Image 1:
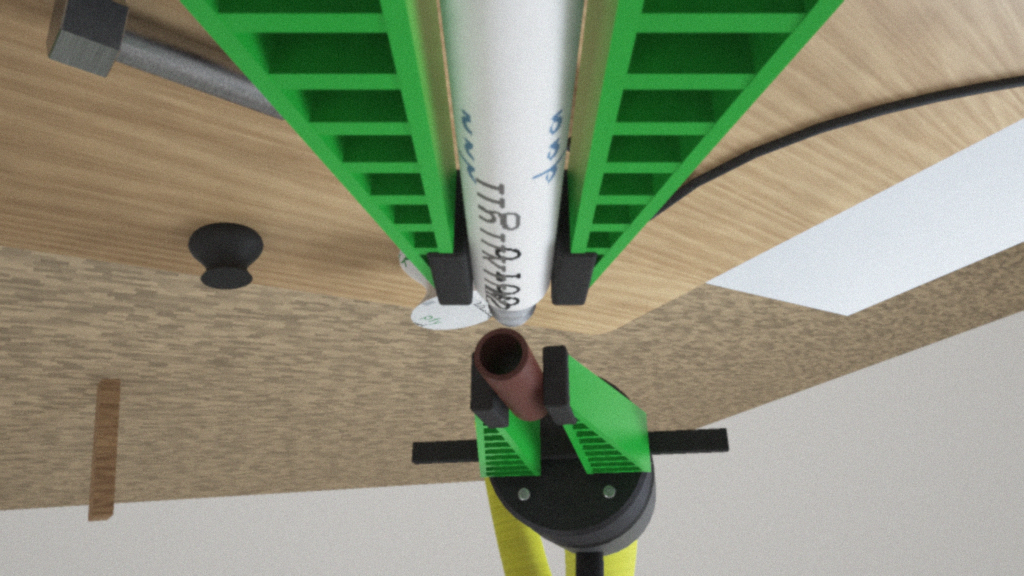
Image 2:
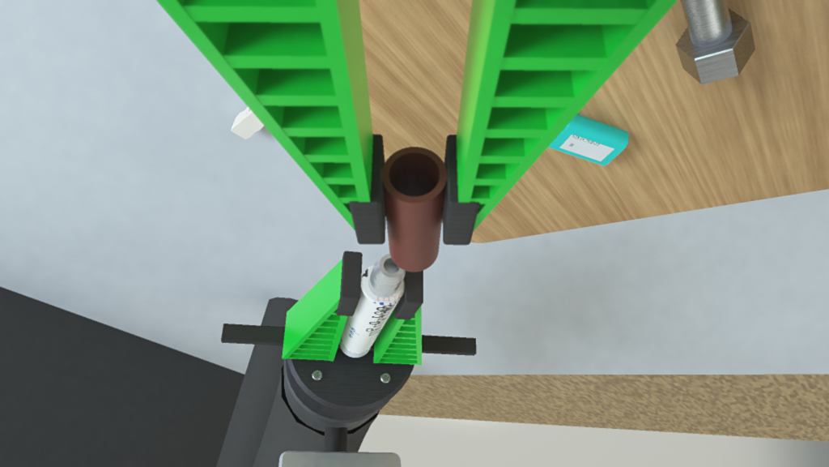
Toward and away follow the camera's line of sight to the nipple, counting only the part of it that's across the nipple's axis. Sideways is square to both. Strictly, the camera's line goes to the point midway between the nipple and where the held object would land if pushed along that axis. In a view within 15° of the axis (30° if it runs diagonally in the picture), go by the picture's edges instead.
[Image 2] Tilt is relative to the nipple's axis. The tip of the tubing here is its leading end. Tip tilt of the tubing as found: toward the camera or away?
As found, the tip is tilted 5° away from the camera.

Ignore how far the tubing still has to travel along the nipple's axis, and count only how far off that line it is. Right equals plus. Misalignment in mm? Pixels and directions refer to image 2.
4 mm

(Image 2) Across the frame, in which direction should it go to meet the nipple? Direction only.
left

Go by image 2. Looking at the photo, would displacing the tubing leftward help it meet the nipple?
Yes

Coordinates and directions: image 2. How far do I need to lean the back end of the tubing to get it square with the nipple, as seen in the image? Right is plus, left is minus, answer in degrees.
11°

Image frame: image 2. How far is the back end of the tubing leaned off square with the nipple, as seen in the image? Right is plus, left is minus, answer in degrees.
-11°

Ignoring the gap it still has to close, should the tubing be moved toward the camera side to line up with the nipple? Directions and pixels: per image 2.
No

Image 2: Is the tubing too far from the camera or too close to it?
Too close to the camera, by 2 mm.
